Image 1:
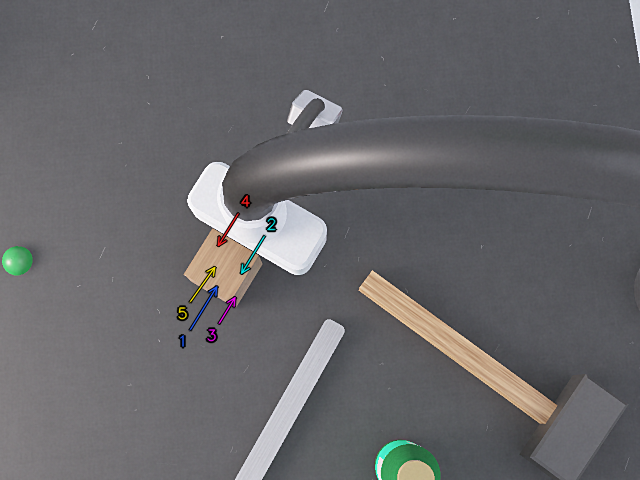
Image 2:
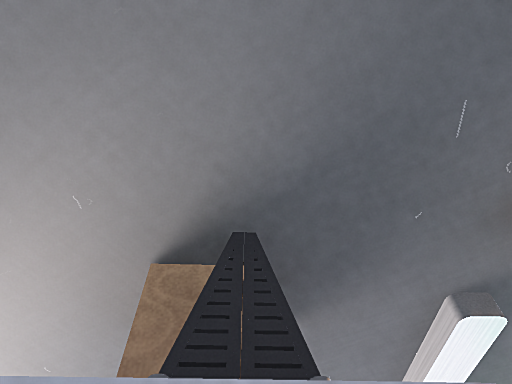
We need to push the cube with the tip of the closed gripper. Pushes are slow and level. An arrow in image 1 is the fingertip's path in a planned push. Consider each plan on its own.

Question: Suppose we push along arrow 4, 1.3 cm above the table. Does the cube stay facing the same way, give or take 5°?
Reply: No

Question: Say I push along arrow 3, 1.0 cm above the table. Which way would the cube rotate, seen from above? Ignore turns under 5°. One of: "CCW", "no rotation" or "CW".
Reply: CCW
